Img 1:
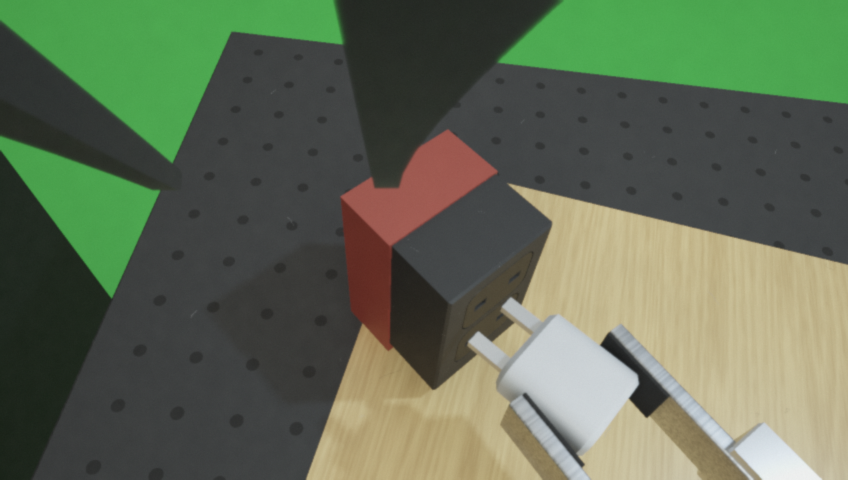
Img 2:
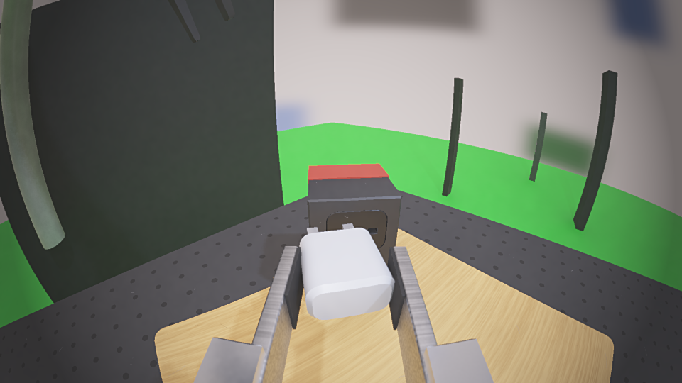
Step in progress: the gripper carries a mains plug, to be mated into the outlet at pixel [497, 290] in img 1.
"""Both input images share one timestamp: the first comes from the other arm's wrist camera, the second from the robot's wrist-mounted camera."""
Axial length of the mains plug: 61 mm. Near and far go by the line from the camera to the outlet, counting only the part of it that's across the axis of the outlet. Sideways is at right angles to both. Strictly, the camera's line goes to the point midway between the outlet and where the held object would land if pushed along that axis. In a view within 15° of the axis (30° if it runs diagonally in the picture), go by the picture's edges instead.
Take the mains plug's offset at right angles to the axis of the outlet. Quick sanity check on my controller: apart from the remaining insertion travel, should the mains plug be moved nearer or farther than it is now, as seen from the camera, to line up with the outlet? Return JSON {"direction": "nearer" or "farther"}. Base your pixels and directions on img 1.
{"direction": "farther"}
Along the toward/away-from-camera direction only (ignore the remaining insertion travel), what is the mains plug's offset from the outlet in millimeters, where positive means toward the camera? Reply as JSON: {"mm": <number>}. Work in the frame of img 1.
{"mm": 18.8}
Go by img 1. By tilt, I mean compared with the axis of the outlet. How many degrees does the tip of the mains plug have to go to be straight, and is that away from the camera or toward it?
3°, away from the camera
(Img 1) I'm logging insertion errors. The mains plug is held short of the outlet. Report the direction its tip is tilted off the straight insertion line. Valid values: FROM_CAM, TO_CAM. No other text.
TO_CAM
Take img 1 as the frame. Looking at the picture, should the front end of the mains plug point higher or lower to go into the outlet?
higher
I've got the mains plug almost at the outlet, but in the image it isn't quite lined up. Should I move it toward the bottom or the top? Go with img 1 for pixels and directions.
top
